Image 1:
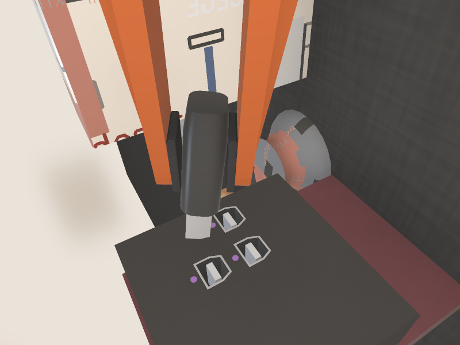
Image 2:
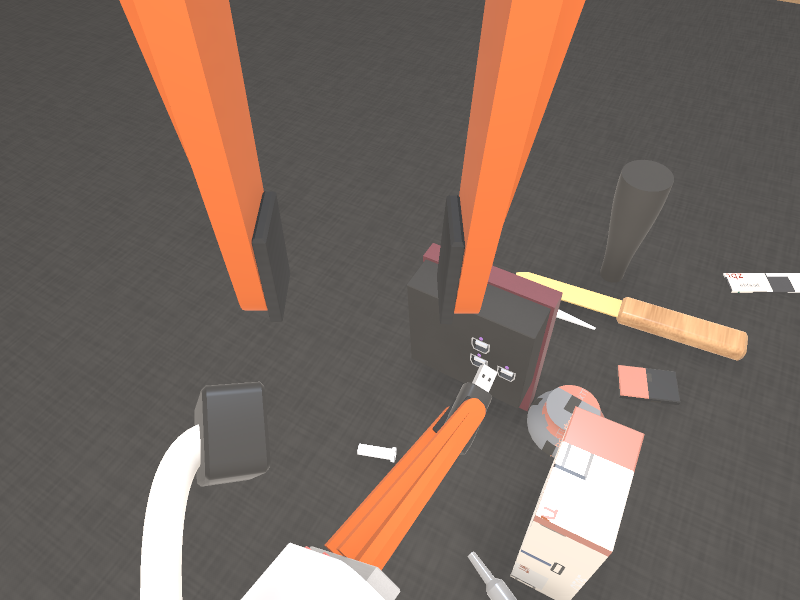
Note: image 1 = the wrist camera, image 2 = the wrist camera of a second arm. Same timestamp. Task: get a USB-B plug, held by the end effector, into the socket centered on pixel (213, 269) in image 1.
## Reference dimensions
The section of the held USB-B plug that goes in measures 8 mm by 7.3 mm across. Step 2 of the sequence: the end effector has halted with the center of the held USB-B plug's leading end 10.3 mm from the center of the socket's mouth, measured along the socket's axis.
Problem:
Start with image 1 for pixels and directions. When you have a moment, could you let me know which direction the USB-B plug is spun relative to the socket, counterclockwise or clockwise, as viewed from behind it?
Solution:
Clockwise

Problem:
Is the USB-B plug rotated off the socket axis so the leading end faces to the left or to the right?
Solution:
left

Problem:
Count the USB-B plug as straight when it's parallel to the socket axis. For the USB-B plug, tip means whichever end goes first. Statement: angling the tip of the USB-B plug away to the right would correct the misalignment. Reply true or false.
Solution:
true

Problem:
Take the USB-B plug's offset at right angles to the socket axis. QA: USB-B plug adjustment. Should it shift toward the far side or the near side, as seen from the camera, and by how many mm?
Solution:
Near side, 8 mm

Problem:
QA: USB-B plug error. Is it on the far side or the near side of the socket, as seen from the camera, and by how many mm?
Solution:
Far side, 8 mm

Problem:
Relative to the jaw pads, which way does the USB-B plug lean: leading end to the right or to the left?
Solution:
left

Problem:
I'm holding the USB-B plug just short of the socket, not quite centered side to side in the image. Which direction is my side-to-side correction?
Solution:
Rightward.

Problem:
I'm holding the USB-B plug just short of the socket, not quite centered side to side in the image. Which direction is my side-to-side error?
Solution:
Leftward.

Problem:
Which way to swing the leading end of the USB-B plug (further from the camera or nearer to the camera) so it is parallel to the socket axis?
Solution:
further

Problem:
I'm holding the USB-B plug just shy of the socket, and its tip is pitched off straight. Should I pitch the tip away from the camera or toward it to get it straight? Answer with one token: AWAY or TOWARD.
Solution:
AWAY
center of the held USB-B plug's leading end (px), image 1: (198,229)
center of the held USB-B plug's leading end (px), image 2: (487,368)
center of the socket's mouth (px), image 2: (480,346)
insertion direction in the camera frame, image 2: [0.51, -0.68, 0.53]
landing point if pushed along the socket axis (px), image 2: (496,353)
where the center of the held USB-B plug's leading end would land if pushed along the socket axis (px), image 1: (201,249)

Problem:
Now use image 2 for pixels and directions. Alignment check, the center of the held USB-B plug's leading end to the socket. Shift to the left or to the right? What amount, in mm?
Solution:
left, 9 mm

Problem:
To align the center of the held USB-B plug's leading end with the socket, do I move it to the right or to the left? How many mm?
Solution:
left, 9 mm
